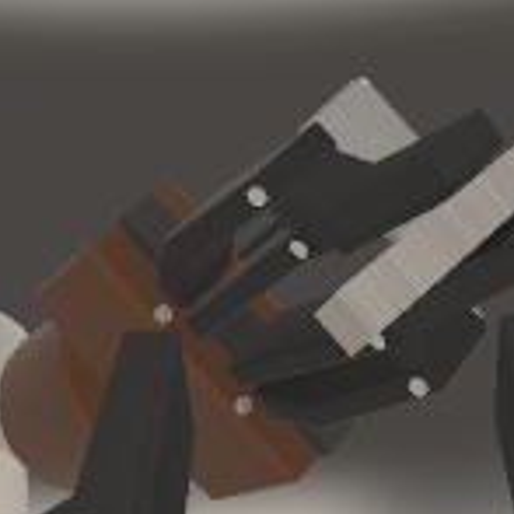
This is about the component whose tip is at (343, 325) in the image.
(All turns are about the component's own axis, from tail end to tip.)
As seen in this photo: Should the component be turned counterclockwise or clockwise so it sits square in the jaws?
Clockwise
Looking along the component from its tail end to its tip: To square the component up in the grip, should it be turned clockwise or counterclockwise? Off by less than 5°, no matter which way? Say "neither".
Counterclockwise
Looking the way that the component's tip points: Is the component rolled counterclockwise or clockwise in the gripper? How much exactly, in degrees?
Clockwise, 12°
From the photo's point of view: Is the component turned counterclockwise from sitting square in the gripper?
Yes
